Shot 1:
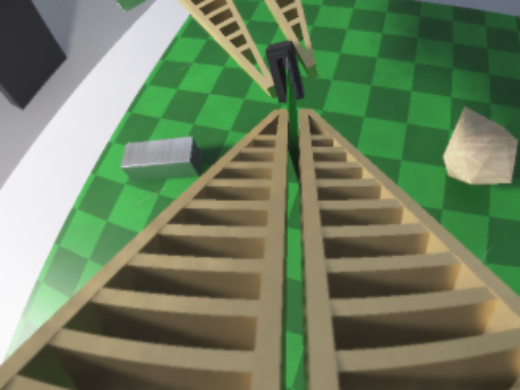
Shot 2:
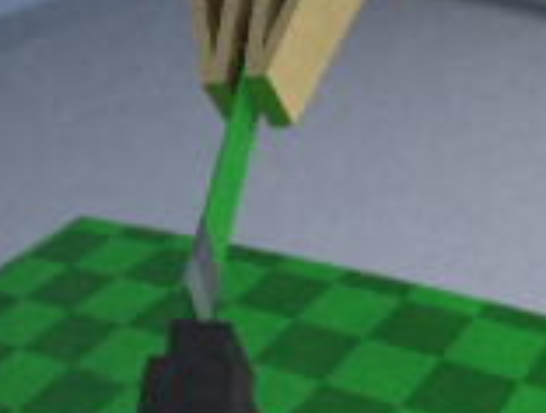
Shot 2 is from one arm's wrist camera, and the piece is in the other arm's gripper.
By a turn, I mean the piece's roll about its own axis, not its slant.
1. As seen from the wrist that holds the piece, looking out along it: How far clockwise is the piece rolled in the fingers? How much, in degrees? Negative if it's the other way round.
-13
